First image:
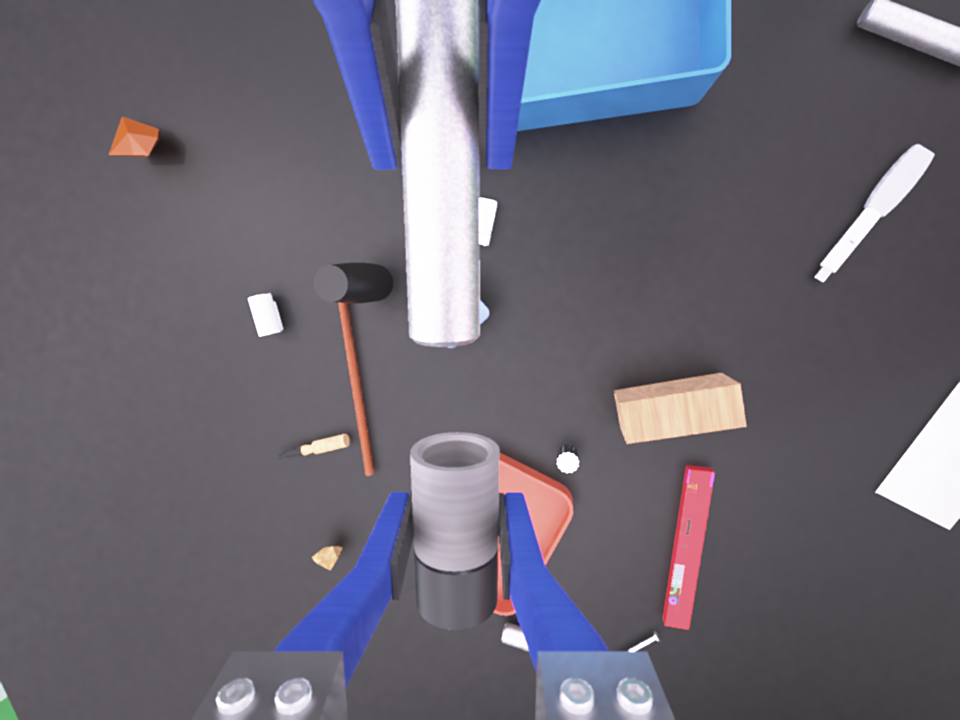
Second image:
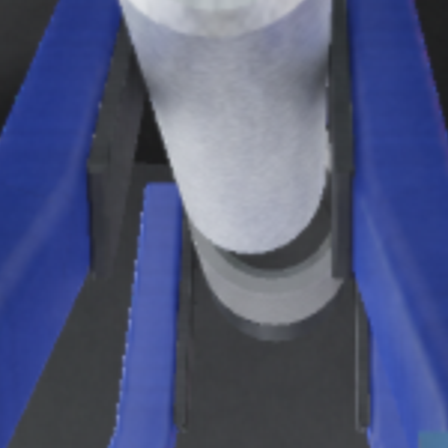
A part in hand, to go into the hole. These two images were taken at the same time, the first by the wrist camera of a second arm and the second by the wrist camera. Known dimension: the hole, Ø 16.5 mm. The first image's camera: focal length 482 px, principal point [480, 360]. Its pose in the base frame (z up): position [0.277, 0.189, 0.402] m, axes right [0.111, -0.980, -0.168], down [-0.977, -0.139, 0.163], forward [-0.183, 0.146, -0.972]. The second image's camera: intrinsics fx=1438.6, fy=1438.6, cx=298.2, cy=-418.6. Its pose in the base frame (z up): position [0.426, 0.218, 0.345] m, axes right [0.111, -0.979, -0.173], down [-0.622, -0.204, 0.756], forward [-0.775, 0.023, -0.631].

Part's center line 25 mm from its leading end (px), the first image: [442, 226]
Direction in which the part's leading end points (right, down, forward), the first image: [0.00, 0.97, 0.25]
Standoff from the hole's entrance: 28.8 mm
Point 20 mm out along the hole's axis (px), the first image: [454, 373]
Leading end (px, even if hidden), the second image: [252, 177]
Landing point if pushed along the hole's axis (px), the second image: [258, 228]
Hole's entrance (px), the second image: [272, 199]
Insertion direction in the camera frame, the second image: [0.00, 0.57, 0.82]
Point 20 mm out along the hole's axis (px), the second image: [270, 162]

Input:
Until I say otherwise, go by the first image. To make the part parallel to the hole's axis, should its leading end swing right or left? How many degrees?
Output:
0°
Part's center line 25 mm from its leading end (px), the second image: [244, 116]

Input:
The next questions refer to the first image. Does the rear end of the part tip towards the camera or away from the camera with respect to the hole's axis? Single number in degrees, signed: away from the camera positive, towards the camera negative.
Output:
1

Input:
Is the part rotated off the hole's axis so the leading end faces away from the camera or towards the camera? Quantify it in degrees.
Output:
1° towards
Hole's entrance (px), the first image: [455, 449]

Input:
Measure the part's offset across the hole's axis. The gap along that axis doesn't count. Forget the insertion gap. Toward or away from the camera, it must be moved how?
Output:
Away from the camera

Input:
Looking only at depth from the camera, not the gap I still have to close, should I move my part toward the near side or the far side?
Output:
Toward the far side.
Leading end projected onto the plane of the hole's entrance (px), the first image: [447, 456]
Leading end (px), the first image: [445, 340]

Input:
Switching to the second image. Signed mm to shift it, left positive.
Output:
-1.8 mm
